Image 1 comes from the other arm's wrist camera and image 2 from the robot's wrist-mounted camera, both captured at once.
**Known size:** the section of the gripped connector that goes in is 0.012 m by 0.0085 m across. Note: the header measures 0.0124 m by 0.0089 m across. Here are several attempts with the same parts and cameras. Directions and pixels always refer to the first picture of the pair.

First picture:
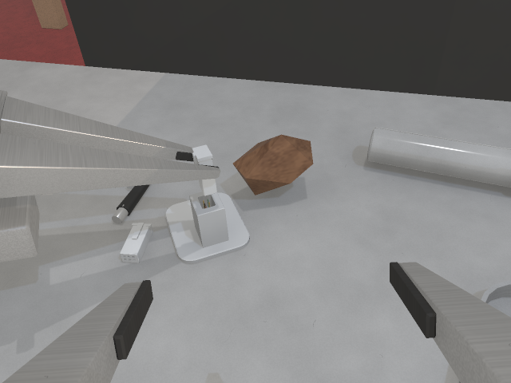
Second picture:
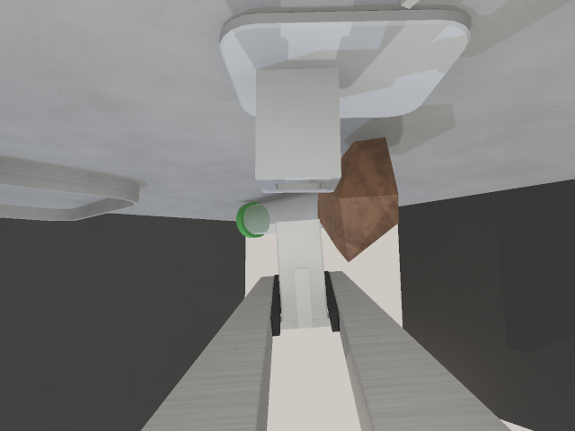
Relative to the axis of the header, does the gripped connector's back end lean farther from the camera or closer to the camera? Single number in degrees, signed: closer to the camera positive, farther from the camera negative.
-4
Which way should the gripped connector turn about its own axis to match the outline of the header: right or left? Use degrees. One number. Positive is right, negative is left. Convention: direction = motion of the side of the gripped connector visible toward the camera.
0
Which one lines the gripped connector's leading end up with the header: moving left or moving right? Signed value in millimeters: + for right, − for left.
-2.4
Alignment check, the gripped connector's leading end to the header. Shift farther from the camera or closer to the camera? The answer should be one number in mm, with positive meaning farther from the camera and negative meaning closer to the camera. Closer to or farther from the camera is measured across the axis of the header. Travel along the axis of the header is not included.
-0.1
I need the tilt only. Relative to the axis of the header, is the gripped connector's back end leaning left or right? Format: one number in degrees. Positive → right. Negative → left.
-1
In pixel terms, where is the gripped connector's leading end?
(208, 189)

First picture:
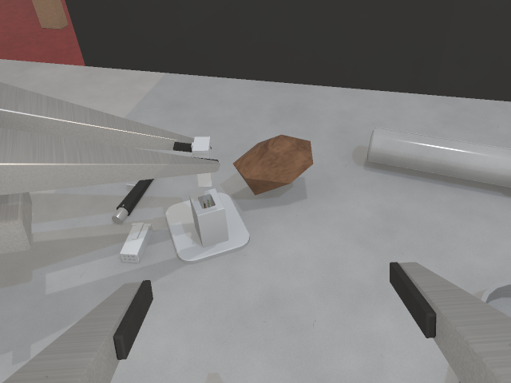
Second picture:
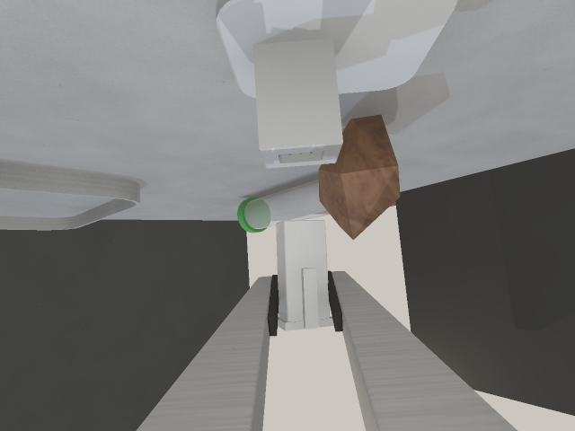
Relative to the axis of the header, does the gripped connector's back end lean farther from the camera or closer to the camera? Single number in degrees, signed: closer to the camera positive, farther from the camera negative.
+2
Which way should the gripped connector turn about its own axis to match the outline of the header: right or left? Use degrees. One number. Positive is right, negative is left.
+20
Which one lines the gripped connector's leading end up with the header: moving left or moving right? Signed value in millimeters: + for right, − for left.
-1.6
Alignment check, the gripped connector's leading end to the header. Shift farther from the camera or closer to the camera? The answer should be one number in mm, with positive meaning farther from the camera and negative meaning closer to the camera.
+1.4
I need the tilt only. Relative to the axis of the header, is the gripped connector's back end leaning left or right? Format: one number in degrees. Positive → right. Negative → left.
+1
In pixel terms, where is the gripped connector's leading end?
(205, 180)

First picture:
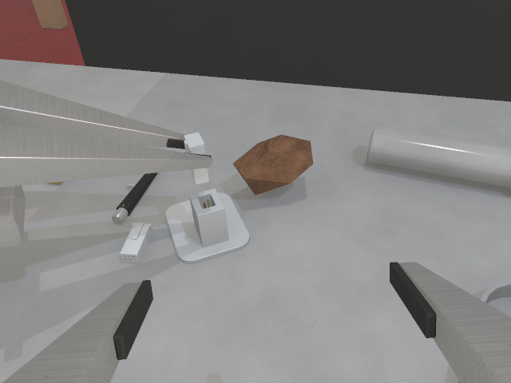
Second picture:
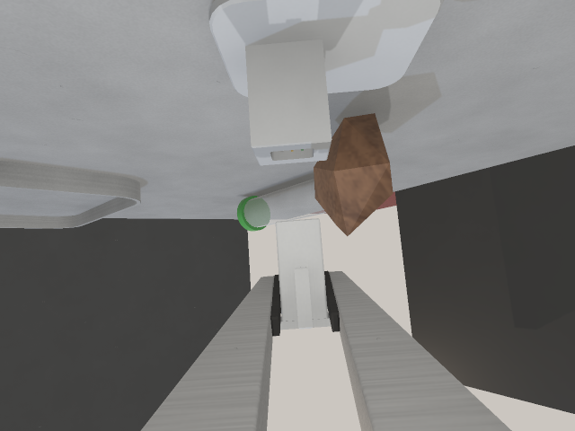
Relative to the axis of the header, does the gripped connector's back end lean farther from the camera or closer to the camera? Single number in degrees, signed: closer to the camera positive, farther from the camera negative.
0
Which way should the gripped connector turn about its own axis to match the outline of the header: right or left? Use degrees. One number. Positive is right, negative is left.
0
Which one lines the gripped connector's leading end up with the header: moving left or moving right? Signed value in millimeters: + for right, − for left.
+1.6
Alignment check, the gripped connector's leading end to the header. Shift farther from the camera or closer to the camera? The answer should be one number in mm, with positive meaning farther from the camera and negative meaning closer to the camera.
+0.2
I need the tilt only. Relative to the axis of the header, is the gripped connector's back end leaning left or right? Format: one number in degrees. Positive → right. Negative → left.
0
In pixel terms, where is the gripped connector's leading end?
(200, 177)

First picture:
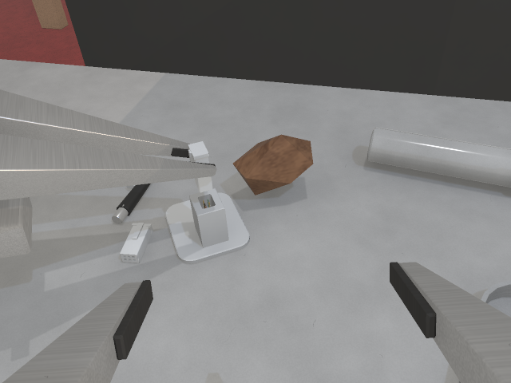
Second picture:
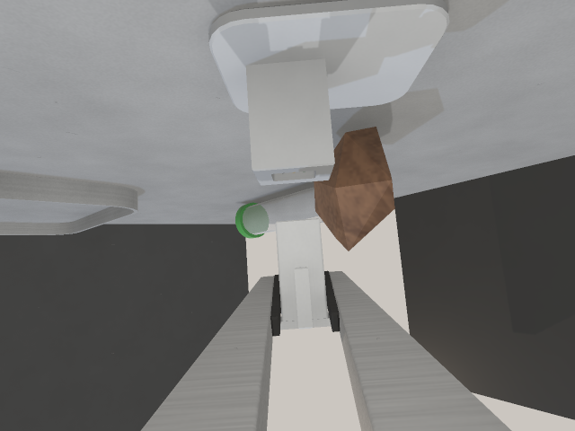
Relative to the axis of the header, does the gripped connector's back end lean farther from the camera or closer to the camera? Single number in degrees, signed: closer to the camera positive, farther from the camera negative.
0
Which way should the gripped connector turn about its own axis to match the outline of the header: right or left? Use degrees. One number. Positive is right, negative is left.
0
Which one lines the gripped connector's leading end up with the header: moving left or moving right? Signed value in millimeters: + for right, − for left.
0.0
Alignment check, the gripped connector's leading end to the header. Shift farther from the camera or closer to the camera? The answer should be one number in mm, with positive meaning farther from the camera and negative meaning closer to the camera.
0.0
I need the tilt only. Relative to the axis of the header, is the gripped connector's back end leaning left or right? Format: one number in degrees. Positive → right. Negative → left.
0
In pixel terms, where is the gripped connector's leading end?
(204, 185)

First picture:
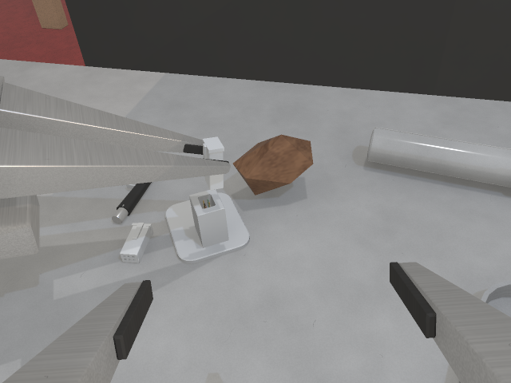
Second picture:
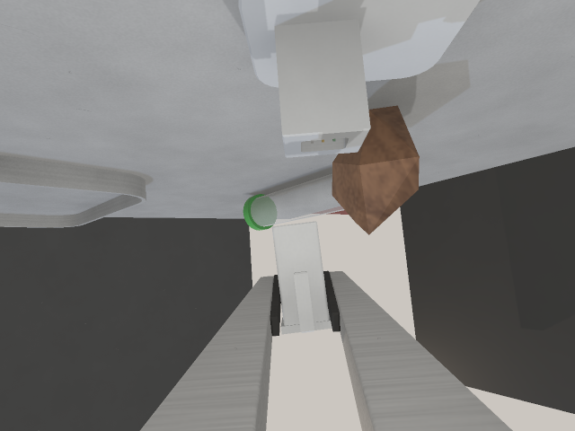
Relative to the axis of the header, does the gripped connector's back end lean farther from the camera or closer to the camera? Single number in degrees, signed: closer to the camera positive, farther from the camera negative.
-4
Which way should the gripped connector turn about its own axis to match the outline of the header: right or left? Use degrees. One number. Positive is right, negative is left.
0
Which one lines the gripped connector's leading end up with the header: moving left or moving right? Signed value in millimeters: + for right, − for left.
-6.3
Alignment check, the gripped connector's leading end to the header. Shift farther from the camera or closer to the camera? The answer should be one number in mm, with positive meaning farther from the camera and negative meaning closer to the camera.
+8.5
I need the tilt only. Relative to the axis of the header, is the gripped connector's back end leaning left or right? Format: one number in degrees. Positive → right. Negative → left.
+5
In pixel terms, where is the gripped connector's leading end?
(214, 184)

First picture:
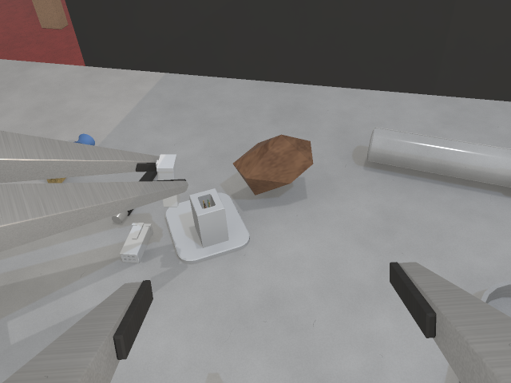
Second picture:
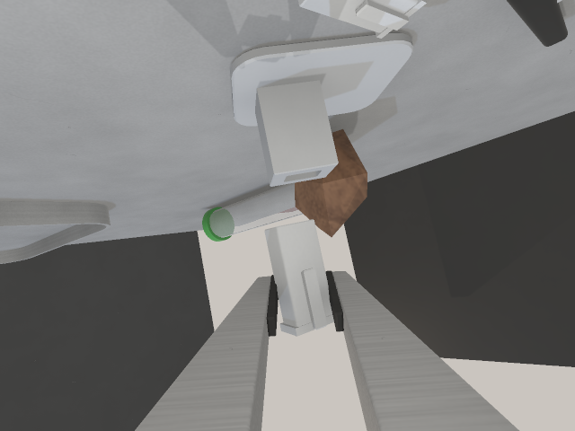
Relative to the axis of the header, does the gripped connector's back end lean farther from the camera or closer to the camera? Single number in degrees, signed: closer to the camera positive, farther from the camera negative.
-1
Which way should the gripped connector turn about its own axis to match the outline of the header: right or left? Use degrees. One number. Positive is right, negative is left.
+20
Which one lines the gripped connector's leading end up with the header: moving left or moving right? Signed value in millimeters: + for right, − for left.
+20.4
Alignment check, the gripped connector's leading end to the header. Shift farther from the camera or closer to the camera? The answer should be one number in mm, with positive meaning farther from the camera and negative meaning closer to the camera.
+13.8
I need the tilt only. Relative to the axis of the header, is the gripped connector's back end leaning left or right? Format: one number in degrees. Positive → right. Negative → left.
+3
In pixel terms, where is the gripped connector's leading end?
(172, 200)
